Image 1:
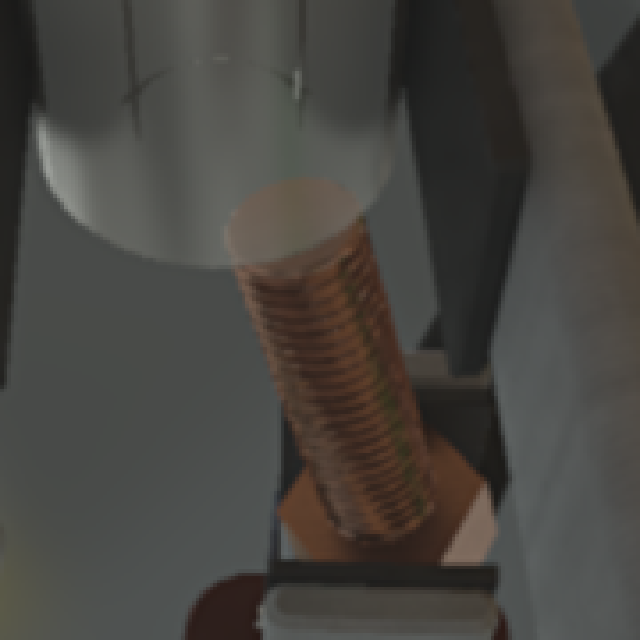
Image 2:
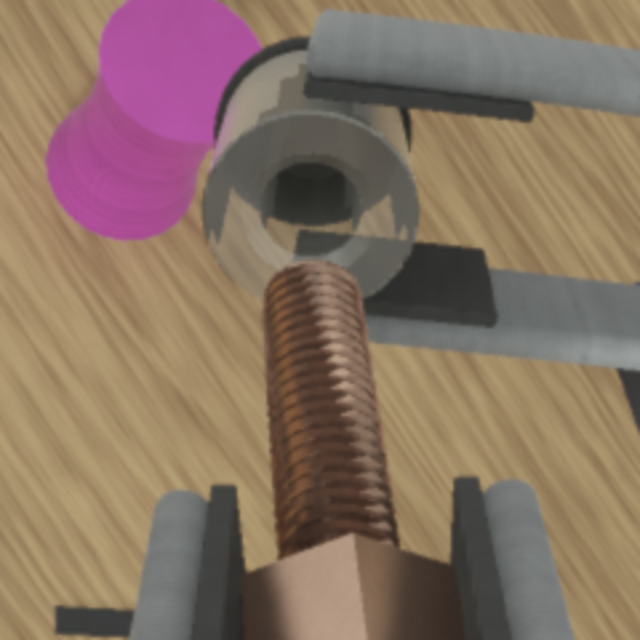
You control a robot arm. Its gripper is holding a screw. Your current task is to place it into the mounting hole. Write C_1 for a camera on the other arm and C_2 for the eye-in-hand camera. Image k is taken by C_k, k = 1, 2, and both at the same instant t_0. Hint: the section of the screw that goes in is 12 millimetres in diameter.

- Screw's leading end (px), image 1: [292, 222]
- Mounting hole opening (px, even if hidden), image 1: [218, 133]
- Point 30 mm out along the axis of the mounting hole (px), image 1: [224, 350]
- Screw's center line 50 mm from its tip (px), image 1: [391, 530]
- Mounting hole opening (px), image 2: [310, 216]
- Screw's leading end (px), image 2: [311, 296]
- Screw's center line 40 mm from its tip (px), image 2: [341, 575]
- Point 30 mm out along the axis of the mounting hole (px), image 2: [306, 333]
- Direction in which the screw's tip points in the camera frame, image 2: [-0.11, -0.68, 0.72]
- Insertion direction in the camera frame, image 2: [-0.04, -0.50, 0.87]
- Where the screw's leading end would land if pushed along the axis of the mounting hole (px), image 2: [311, 258]
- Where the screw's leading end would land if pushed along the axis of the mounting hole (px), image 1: [294, 137]

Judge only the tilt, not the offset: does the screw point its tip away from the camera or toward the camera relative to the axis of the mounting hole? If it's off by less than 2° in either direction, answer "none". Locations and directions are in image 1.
Away

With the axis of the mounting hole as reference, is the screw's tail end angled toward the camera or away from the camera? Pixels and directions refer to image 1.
Toward

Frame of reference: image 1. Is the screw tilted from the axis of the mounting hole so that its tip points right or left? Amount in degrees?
Left, 12.8°

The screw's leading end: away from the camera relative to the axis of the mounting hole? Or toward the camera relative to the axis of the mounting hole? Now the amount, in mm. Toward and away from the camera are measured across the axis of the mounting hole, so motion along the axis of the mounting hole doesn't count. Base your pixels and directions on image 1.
Toward, 0.5 mm

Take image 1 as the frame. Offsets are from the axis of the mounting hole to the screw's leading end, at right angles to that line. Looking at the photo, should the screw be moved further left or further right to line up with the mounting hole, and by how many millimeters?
Further left, 5.9 mm
